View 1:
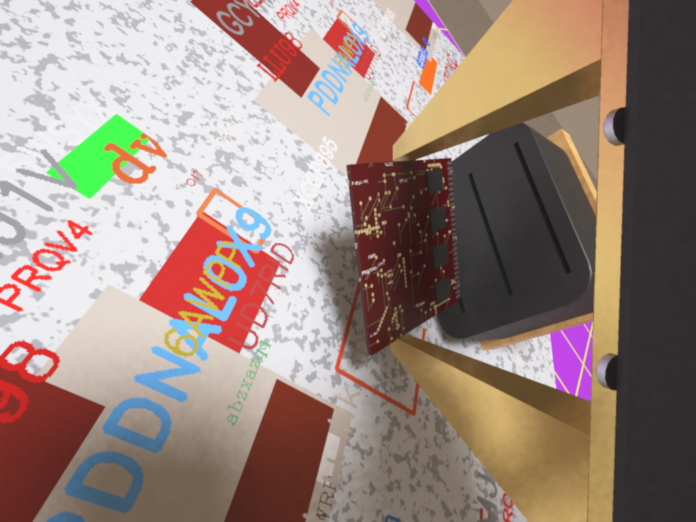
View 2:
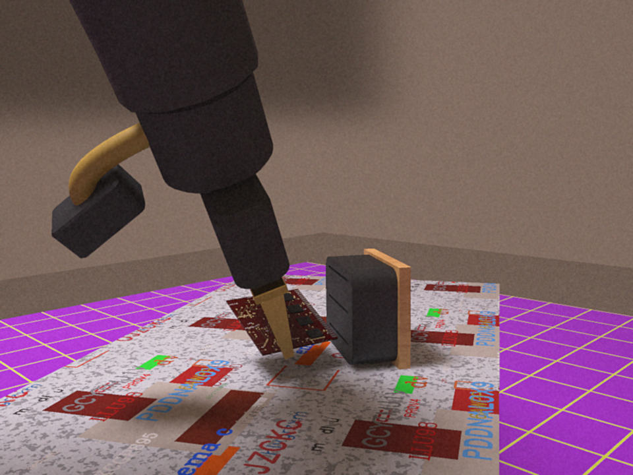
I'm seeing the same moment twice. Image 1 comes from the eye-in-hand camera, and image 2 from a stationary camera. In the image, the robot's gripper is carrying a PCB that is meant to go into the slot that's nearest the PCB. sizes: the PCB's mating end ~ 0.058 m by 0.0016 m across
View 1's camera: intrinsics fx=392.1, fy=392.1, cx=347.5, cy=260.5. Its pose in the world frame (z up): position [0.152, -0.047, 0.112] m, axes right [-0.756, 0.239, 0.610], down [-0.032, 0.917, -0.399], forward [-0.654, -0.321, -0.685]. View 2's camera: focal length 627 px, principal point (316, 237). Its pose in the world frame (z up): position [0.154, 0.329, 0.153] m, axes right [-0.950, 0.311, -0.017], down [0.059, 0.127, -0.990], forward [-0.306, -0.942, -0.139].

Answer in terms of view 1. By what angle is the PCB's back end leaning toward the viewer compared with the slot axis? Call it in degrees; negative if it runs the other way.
15

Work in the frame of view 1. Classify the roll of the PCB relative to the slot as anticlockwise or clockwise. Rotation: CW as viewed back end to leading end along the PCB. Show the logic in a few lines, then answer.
Across its leading end, its midline runs from (450, 160) to (458, 297)
Matched to the slot, that would run from (422, 171) to (487, 293)
So it's rolled about 27° clockwise
Final answer: Clockwise

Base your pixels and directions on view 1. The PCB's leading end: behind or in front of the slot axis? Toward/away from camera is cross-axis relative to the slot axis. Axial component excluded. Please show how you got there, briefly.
View 1: leading end at (454, 230), slot at (488, 230)
View 2: leading end at (317, 312), slot at (338, 303)
Let g be the gap along the axis, d the offset away from view 1's camera, and s the offset downward in view 1
s ≈ 4.3 mm
In view 1 it looks 12.3 mm out along the axis: 0.56 g + 0.83 d - 0.02 s = 12.3
In view 2 it looks 16.0 mm out along the axis: 0.97 g + 0.19 d - 0.13 s = 16.0
Solving: g = 16.3 mm, d = 3.9 mm
Final answer: Behind

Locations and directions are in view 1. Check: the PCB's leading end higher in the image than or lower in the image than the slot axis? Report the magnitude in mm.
4.3 mm lower
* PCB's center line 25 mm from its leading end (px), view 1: (422, 242)
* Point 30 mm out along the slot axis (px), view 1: (444, 216)
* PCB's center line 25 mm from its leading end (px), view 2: (288, 318)
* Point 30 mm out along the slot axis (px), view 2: (298, 306)
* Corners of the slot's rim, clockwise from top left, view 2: (329, 293), (348, 311), (348, 314), (329, 296)
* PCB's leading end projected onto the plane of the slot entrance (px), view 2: (338, 311)
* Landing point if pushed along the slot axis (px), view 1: (477, 237)

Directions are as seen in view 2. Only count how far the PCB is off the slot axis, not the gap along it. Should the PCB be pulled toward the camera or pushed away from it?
pulled
